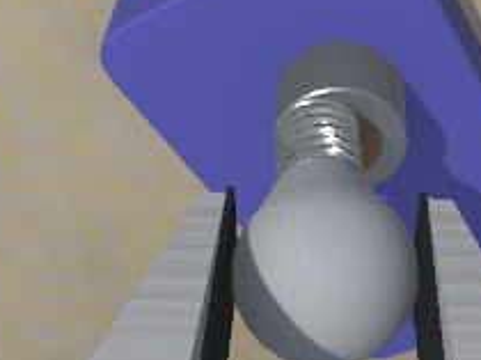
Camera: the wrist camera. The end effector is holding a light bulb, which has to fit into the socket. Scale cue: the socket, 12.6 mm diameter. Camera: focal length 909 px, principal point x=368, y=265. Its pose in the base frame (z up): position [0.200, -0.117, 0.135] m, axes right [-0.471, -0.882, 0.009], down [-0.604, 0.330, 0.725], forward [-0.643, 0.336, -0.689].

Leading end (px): x=316, y=126
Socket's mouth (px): x=340, y=144
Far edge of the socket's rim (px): x=338, y=176
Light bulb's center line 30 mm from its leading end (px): x=327, y=299
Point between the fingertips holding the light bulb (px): x=326, y=231
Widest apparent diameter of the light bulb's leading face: 81 px
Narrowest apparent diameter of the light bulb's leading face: 58 px
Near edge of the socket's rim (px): x=341, y=110
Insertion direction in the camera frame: [-0.01, -0.73, 0.69]
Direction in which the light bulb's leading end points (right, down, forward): [-0.08, -0.80, 0.60]
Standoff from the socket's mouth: 3.4 mm
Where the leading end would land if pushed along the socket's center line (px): x=317, y=111
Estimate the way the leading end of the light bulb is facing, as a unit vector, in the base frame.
[0.14, 0.00, -0.99]
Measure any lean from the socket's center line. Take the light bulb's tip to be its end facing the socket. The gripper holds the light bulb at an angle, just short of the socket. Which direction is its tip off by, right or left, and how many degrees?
Left, 4 degrees
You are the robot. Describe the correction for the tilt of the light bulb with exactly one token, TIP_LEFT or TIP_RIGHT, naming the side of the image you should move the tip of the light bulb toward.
TIP_RIGHT
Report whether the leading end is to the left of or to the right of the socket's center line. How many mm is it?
Left, 3.5 mm
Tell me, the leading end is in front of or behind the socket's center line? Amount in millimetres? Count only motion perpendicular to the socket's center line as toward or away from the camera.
In front, 5.9 mm
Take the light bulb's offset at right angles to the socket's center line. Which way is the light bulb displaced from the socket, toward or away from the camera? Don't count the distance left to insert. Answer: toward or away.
toward
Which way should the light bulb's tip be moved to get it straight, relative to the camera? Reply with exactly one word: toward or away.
away
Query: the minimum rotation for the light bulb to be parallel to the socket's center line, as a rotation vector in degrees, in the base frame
[0, 8, 0]
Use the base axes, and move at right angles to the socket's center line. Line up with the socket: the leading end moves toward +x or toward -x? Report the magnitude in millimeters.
-x, 6.9 mm
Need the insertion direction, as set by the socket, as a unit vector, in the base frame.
[0.00, 0.00, -1.00]
